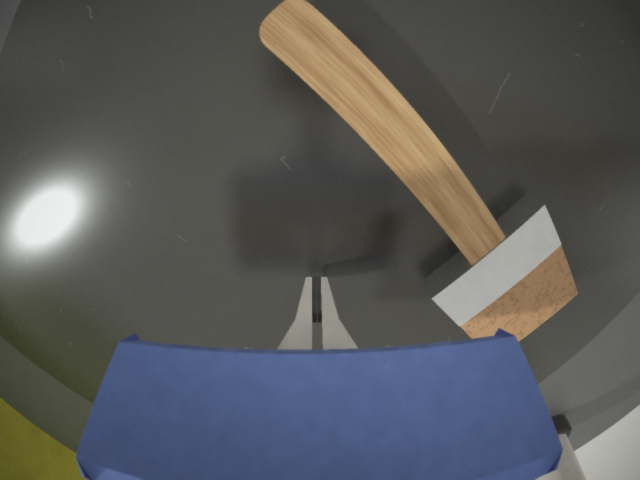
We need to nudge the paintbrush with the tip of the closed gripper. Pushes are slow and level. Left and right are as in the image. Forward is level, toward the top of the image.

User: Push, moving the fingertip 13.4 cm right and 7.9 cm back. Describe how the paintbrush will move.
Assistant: It slides along with almost no turn.
